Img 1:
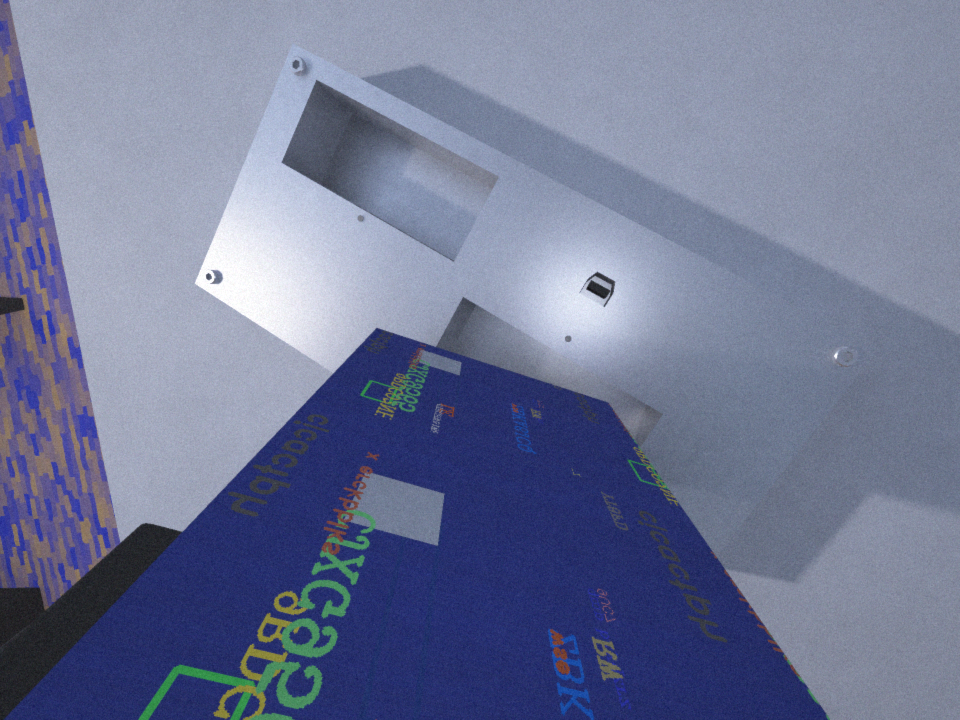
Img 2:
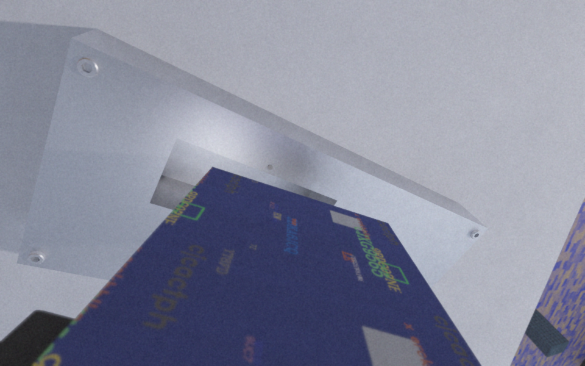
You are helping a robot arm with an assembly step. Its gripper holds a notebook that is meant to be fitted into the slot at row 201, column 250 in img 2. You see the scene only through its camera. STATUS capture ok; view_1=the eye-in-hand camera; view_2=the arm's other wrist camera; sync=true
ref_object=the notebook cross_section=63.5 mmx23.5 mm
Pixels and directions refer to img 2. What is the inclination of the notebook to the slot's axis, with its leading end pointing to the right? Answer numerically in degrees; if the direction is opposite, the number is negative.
+10

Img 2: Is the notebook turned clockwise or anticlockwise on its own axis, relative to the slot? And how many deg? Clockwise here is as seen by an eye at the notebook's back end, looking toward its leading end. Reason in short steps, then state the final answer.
Across its leading end, its midline runs from (204, 197) to (374, 250)
Matched to the slot, that would run from (209, 184) to (367, 262)
So it's rolled about 10° anticlockwise
So: 10° anticlockwise

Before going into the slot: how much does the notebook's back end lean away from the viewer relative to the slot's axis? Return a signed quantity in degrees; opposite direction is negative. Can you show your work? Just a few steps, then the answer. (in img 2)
If it were straight, the notebook would be seen about 41° from end-on
It's seen about 26° from end-on
Its back end leans 41 - 26 = 15° toward the viewer, so its leading end points away from the viewer
So: -15

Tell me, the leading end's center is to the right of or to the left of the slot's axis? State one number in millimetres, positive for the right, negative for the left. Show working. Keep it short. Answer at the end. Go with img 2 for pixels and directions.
Leading end at (291, 225), slot at (250, 201)
Gap along the axis ≈ 18.6 mm
Pushed straight in, it lands at (282, 196)
Its miss has a component of 31.9 px to the right
Scale that way ≈ 2.53 px/mm
Offset = 31.9 / 2.53 = 12.6 mm
So: +12.6
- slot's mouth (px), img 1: (535, 392)
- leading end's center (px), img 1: (481, 405)
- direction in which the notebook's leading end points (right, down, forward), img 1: [0.00, -0.32, 0.95]
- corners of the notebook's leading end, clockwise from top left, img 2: (212, 166), (388, 222), (362, 277), (196, 227)
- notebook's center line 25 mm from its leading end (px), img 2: (291, 264)
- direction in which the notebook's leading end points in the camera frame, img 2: [0.00, -0.32, 0.95]
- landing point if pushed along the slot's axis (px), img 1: (494, 393)
